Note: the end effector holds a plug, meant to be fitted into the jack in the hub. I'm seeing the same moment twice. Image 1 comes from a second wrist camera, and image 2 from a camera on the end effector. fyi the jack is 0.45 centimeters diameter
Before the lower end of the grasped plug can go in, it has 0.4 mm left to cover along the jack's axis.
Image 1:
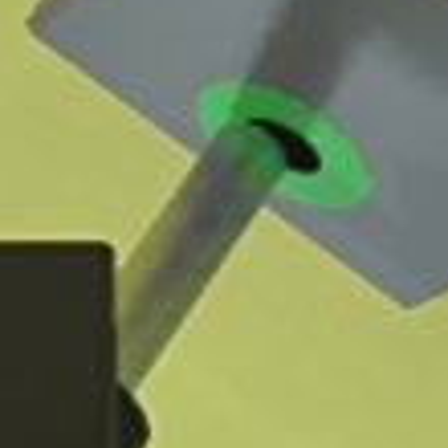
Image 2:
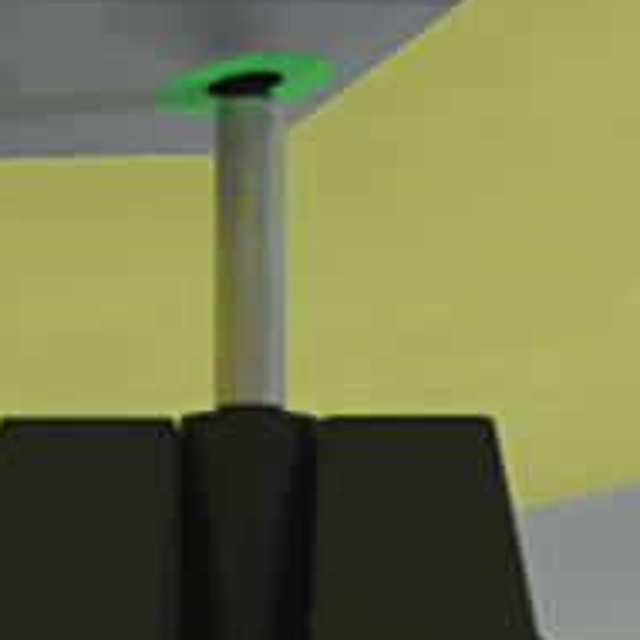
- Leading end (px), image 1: (256,143)
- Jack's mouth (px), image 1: (283,145)
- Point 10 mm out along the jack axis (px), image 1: (190,304)
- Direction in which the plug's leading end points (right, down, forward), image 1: [0.47, -0.74, 0.48]
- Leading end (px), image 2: (250,96)
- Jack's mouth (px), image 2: (244,83)
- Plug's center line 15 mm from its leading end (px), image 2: (250,364)
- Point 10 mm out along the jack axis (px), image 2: (276,260)
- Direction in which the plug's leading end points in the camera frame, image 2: [0.00, -1.00, 0.06]
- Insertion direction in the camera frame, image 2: [-0.18, -0.98, 0.06]
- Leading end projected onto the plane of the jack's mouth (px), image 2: (249,89)
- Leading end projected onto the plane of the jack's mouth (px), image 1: (260,137)
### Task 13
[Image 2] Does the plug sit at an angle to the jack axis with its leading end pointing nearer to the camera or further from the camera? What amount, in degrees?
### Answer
1 deg nearer
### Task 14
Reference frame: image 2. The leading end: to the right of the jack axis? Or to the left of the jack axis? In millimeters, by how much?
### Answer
0.2 mm right
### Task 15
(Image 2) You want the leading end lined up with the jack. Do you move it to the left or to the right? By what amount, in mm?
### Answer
0.2 mm left
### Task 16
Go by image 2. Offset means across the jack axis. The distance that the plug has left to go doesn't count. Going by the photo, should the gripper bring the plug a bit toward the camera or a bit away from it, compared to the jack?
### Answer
A bit toward the camera, 1.3 mm.
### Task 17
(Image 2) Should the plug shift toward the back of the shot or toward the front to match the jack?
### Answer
Toward the front
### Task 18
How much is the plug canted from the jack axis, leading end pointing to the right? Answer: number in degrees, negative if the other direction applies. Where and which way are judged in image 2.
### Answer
+10
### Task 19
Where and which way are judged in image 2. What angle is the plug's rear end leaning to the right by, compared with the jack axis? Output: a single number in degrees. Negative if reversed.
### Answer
-10
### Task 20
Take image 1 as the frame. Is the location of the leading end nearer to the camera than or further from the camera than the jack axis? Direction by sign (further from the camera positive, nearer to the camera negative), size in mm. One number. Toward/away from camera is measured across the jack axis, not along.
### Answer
+0.6
